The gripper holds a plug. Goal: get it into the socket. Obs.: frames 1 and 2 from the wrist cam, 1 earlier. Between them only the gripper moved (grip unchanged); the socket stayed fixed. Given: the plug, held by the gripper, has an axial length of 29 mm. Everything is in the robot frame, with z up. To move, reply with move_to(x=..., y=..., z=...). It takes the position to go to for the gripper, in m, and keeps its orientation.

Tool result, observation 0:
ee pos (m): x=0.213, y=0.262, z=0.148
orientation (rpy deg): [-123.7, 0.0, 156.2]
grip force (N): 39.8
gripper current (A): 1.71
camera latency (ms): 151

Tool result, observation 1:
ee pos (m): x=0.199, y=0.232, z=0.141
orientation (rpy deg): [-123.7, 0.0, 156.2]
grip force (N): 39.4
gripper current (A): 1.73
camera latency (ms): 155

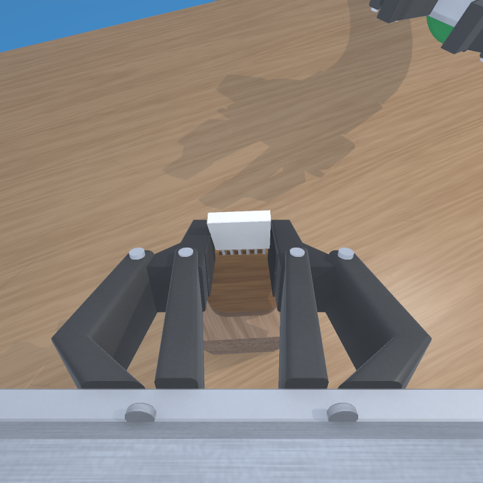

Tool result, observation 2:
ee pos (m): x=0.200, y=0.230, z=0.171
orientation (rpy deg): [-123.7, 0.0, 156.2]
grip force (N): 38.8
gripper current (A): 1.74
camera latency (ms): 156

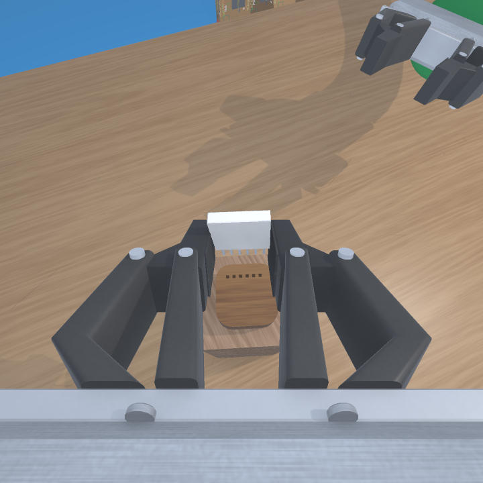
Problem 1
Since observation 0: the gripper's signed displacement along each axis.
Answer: x=-0.013, y=-0.032, z=0.023
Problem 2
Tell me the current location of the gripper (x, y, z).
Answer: x=0.200, y=0.230, z=0.171
